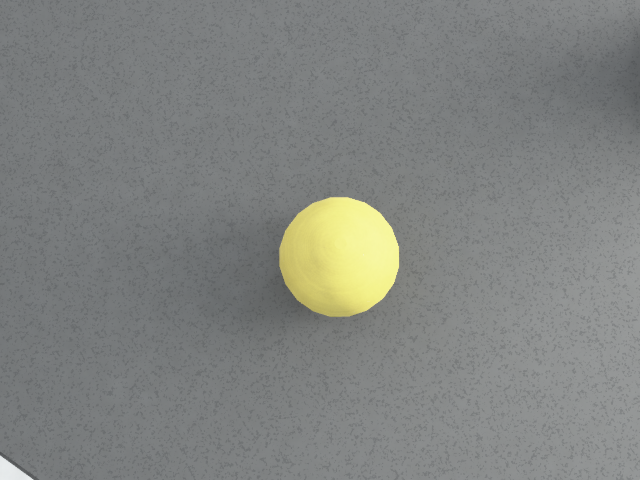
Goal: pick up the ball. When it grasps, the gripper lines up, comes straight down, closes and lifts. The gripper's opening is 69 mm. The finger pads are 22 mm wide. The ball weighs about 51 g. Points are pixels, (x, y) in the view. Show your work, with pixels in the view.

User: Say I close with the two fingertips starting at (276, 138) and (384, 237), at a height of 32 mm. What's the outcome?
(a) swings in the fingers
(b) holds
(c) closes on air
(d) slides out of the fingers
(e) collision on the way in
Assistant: Way in: a finger hits the ball at (372, 244).
Answer: e
